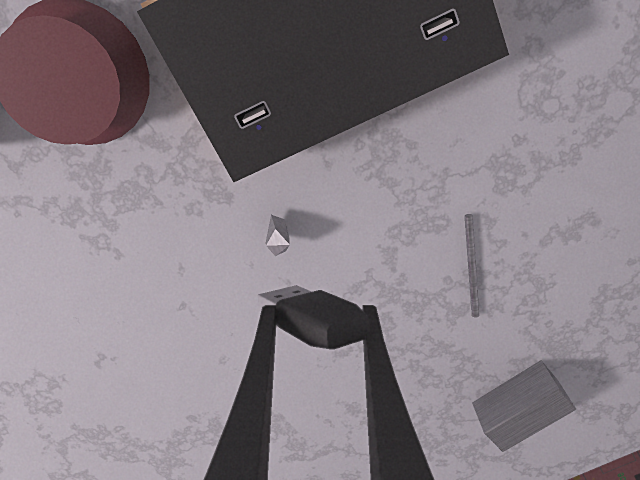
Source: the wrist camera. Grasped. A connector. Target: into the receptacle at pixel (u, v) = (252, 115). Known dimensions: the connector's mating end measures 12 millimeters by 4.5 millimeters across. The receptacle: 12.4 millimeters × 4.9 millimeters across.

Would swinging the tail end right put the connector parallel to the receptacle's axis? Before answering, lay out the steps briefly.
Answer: Tip at [278, 297]
30 mm back along its center line: [340, 328]
If it were straight, that would be at [271, 369]
The difference has a component of 59.6 px right
At about 4.51 px/mm, that's 59.6 / 4.51 = 13.2 mm
Its tail end leans asin(13.2 / 30) = 26° that way, so its tip points left
=> No
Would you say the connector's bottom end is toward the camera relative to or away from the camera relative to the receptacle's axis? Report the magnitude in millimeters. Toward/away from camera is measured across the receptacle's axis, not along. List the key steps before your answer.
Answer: Tip at [278, 297], receptacle at [252, 115]
Gap along the axis ≈ 88.7 mm
Pushed straight in, it lands at [288, 186]
Its miss has a component of 61.3 px away from the camera
Scale that way ≈ 2.39 px/mm
Offset = 61.3 / 2.39 = 25.6 mm
=> 25.6 mm away
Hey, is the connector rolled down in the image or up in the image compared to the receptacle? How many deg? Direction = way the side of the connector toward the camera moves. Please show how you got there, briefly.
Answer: Across its tip, its midline runs from [277, 289] to [278, 305]
Matched to the receptacle, that would run from [274, 290] to [281, 303]
So it's rolled about 25° up in the image
=> 25° up
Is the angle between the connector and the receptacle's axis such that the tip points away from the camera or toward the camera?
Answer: Away
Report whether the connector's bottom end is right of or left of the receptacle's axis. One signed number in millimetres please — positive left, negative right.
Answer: -20.1
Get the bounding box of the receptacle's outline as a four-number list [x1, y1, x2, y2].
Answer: [235, 102, 269, 127]
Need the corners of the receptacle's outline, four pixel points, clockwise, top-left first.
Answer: [235, 116], [263, 102], [269, 113], [241, 127]
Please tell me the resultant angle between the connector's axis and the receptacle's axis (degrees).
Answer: 34
